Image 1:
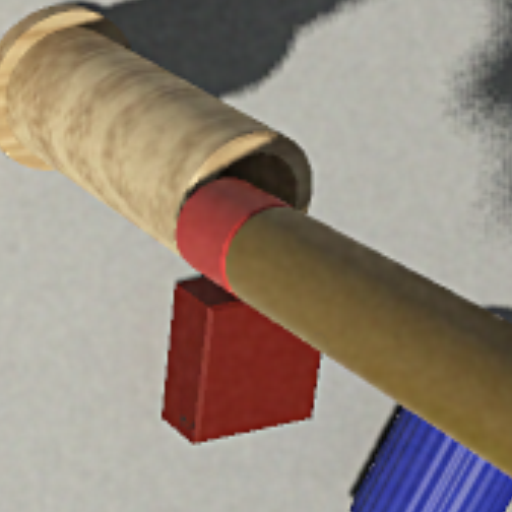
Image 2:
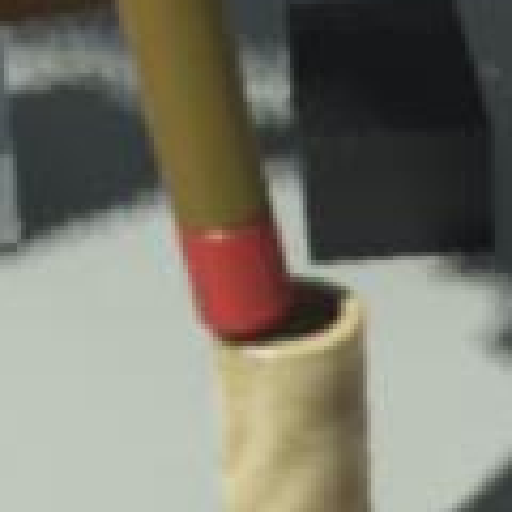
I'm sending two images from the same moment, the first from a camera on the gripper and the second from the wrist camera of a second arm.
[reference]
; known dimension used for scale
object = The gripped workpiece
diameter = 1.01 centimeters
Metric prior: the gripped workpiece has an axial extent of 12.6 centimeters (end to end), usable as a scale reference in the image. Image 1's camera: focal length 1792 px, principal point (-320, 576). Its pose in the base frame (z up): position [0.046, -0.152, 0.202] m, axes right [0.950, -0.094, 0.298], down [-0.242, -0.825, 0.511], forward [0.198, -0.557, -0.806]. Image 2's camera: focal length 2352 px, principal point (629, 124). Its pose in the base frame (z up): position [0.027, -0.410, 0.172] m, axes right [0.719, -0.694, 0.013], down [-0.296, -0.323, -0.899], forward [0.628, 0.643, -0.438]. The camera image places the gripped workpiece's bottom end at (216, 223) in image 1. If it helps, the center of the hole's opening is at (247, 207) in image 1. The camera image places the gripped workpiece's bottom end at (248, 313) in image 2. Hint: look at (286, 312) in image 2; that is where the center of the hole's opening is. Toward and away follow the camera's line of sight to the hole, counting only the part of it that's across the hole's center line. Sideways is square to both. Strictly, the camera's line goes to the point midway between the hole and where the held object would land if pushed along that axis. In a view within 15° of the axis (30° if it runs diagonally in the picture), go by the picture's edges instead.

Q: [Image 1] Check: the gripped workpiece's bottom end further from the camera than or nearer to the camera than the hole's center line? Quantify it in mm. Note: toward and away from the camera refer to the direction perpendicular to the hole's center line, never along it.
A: 3.8 mm nearer

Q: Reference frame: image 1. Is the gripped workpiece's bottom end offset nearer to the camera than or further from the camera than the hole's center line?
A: nearer

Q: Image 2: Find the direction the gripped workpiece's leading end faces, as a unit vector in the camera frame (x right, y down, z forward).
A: [0.14, 0.89, 0.43]

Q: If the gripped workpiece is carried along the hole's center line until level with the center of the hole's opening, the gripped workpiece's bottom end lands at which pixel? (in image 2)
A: (249, 328)

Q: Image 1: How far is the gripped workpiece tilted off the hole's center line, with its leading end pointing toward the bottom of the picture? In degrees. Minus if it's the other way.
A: +1.3

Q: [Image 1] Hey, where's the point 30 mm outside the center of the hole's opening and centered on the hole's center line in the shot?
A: (425, 317)

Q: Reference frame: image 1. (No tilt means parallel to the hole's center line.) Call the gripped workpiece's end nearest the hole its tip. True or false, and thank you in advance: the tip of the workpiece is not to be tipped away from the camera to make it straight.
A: True

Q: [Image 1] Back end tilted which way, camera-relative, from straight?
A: Toward the camera.

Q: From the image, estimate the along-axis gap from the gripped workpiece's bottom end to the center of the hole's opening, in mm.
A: 1.8

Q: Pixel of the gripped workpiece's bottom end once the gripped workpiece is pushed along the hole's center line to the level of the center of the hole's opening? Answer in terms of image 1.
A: (207, 217)

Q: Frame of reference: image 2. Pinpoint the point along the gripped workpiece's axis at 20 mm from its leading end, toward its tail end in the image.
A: (205, 142)

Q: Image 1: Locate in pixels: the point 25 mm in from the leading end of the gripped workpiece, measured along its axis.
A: (335, 294)
